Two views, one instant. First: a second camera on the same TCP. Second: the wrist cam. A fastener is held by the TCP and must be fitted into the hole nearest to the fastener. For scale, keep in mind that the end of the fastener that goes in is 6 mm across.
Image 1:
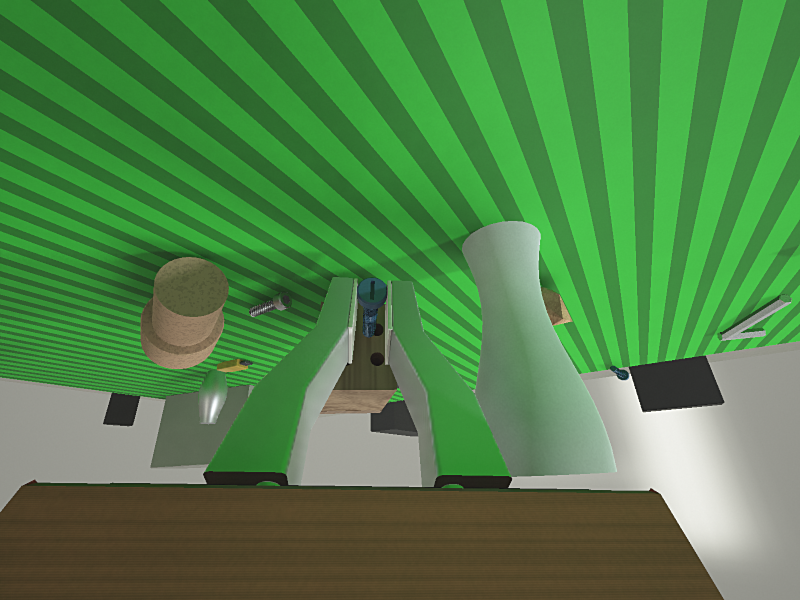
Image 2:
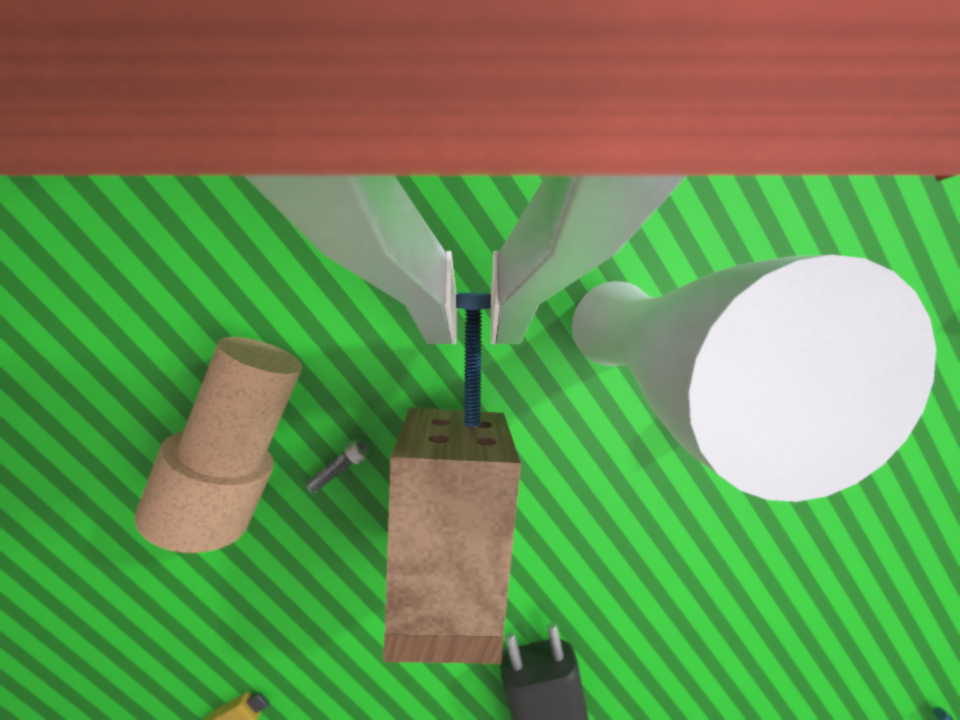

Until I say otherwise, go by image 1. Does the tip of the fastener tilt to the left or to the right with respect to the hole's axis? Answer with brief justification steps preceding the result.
Tip at [368, 331]
30 mm back along its center line: [371, 305]
If it were straight, that would be at [375, 305]
The difference has a component of 4.3 px to the left
At about 2.5 px/mm, that's 4.3 / 2.5 = 1.7 mm
Its tail end leans asin(1.7 / 30) = 3° that way, so its tip points to the right
=> right
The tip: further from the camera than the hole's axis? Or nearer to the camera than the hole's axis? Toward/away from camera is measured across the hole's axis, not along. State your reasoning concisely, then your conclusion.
Image 1: tip at [368, 331], hole at [376, 329]
Image 2: tip at [472, 424], hole at [483, 424]
Let g be the gap along the axis, d the offset away from image 1's camera, and s the offset to the right in image 1
s ≈ -3.4 mm
In image 1 it looks -2.2 mm out along the axis: 0.37 g + 0.93 d + 0.02 s = -2.2
In image 2 it looks -0.3 mm out along the axis: 0.94 g + 0.34 d - 0.06 s = -0.3
Solving: g = 0.3 mm, d = -2.4 mm
=> nearer
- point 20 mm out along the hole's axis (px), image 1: [382, 313]
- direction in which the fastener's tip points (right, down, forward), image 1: [-0.11, 0.42, 0.90]
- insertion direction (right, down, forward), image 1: [-0.17, 0.43, 0.89]
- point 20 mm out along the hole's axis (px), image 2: [487, 367]
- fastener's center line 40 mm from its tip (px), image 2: [473, 306]
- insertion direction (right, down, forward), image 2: [-0.08, 0.98, 0.20]
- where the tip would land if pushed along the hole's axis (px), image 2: [472, 425]
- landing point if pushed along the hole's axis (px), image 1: [368, 332]
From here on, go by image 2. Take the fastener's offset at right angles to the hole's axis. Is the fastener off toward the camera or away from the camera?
toward the camera
